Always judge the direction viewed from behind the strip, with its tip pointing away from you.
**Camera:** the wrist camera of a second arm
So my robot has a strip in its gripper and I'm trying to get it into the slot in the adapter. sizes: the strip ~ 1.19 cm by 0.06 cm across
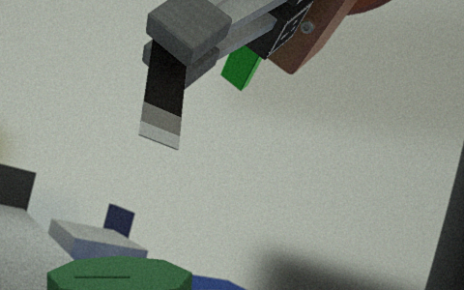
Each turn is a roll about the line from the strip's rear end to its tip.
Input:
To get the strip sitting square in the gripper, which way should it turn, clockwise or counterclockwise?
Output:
clockwise
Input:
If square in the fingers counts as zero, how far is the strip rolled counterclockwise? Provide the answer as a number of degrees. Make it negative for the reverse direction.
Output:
24
